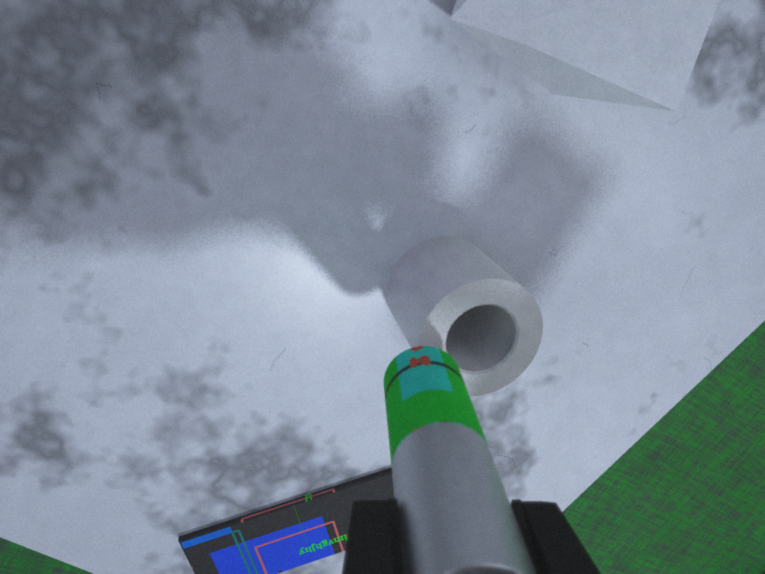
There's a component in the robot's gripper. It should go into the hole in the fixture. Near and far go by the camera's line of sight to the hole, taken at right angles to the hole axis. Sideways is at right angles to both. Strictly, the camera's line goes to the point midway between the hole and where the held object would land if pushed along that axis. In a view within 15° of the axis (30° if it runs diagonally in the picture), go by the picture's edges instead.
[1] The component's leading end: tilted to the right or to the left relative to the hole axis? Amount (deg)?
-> Right, 6°
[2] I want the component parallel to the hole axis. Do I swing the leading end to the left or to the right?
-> Left
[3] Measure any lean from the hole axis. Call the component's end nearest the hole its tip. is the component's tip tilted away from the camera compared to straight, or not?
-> yes
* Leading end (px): [422, 380]
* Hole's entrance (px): [482, 340]
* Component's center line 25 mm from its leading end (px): [436, 442]
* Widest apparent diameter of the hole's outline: 75 px
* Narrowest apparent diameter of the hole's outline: 61 px
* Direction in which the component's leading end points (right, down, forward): [-0.04, -0.32, 0.95]
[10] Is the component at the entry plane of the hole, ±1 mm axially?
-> No
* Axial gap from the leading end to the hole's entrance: 0.78 cm
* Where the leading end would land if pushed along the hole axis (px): [413, 364]
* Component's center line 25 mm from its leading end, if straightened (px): [458, 448]
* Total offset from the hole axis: 1.84 cm
